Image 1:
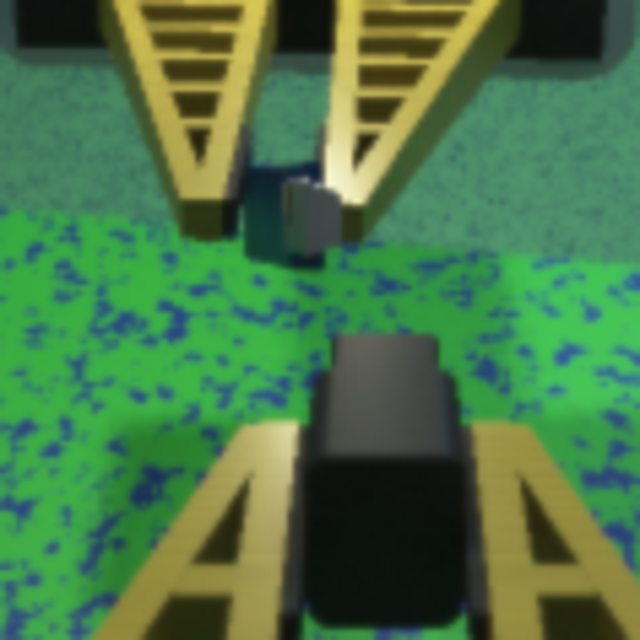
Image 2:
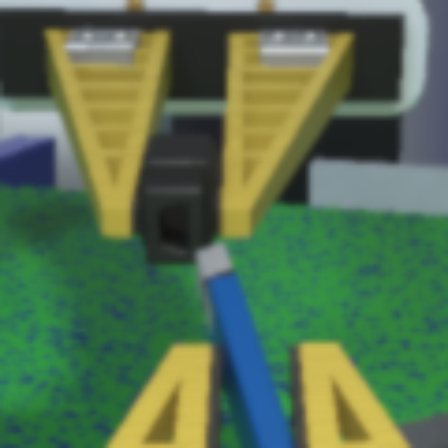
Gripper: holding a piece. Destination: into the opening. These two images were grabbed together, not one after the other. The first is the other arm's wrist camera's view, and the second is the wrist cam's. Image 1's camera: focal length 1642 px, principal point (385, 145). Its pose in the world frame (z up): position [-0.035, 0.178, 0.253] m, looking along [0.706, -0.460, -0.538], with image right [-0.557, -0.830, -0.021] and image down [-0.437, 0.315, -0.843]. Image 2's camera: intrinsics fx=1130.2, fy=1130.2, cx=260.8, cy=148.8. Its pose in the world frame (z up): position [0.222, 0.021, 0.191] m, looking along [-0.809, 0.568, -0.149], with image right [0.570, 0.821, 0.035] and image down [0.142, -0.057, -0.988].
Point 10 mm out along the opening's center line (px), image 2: (170, 254)
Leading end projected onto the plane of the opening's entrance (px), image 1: (312, 334)
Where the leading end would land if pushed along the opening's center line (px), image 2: (214, 191)
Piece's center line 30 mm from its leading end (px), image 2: (264, 440)
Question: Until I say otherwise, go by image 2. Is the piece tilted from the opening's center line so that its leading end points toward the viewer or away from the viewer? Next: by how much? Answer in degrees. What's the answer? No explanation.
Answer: Toward, 21 degrees
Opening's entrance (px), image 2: (173, 228)
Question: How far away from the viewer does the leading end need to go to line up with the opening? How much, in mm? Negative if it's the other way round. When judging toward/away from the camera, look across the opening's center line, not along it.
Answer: +7.3
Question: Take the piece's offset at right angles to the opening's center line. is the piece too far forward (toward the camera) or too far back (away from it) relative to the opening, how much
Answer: too far forward, 7.3 mm
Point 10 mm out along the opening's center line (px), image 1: (385, 347)
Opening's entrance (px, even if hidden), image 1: (385, 397)
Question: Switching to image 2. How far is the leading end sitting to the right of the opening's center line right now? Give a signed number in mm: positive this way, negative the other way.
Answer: +6.0
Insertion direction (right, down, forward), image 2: [-0.01, -0.34, 0.94]
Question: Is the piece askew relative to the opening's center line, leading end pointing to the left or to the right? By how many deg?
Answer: Left, 17 degrees
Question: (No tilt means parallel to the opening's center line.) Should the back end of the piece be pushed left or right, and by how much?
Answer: Left, 17°
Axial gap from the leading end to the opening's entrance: 26.9 mm
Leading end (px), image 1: (322, 218)
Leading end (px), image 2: (209, 263)
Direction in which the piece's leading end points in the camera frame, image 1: [0.25, -0.02, -0.97]
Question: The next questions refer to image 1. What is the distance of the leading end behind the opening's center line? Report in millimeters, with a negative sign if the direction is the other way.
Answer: -6.4
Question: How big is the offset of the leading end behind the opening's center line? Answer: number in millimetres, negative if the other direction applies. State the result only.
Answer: -6.4
